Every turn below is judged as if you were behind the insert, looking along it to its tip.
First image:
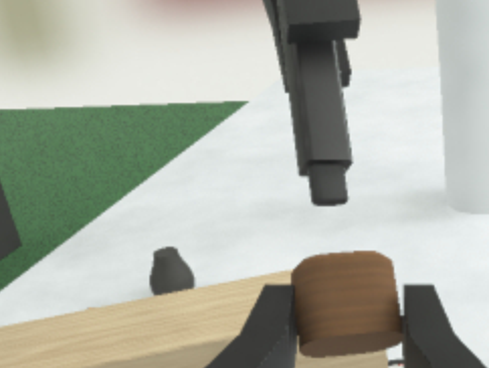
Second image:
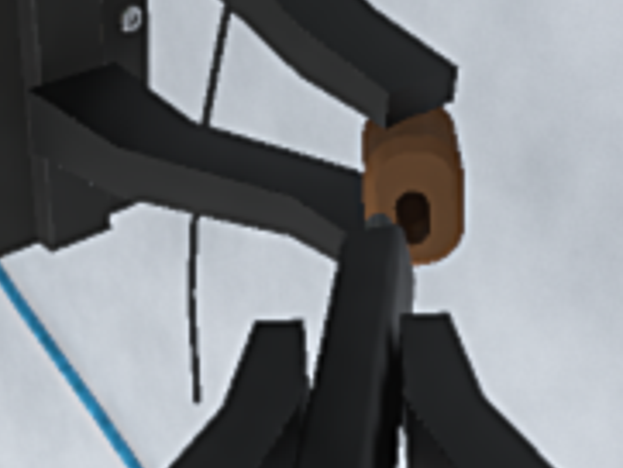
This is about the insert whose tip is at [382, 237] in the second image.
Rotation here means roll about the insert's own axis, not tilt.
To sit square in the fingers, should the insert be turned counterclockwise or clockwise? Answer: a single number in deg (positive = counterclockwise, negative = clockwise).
-10.2
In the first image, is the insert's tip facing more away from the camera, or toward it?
toward
